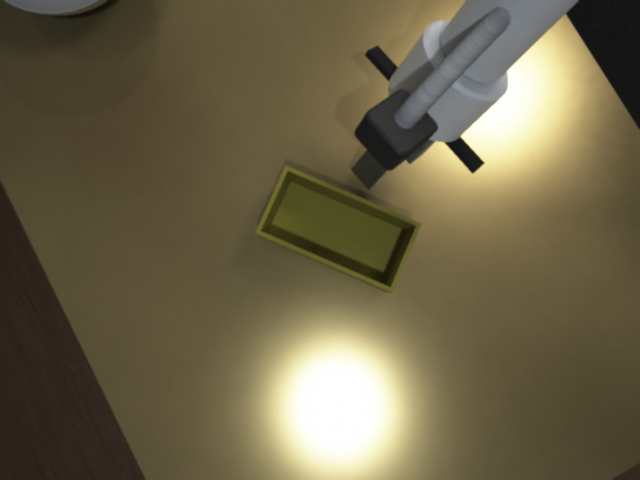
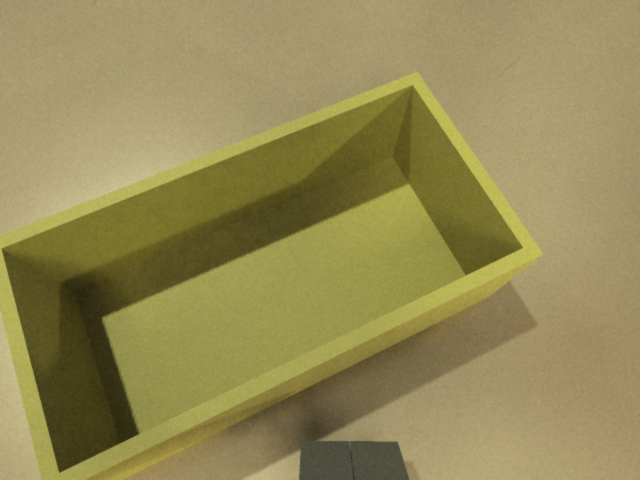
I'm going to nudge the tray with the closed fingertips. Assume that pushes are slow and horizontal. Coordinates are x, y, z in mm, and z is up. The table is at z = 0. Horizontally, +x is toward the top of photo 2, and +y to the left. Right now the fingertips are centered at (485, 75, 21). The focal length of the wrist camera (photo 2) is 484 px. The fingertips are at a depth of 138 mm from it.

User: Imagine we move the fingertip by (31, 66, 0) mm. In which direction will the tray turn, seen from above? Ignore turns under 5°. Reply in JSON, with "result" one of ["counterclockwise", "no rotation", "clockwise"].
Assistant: {"result": "clockwise"}
